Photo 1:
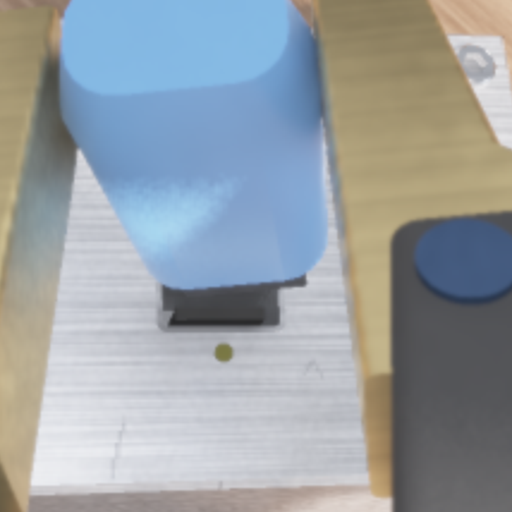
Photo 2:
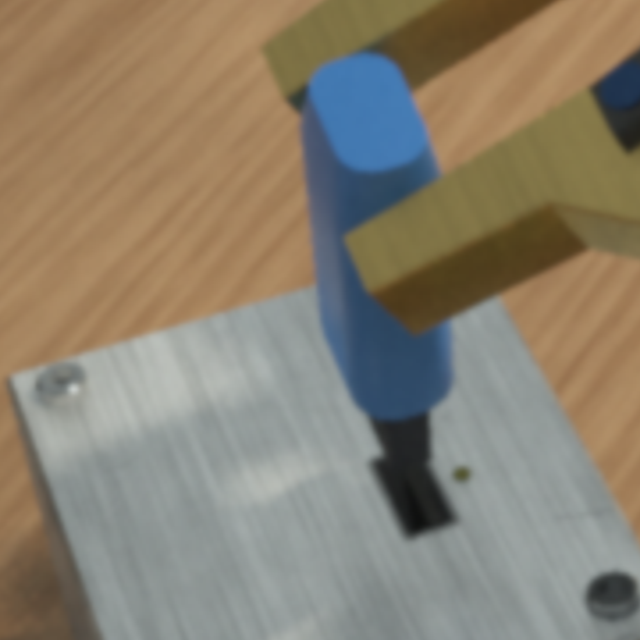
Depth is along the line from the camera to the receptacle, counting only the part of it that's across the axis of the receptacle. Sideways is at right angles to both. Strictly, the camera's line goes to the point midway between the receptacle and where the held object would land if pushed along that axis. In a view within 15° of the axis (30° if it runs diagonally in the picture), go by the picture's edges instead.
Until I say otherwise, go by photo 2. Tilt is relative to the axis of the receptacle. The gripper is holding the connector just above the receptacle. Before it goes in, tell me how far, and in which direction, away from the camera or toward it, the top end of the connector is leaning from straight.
15 degrees, toward the camera
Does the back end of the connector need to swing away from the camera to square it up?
Yes
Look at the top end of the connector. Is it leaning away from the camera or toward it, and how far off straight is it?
Toward the camera, 15 degrees
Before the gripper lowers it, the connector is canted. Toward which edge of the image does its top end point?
Right
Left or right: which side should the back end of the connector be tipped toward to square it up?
Left
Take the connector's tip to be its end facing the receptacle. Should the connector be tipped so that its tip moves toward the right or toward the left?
Its tip should move toward the right.
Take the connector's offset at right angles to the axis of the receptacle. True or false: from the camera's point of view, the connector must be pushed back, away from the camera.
False
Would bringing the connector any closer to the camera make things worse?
No
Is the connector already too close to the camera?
No
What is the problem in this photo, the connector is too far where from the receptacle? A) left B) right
A
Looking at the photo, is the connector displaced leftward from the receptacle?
Yes
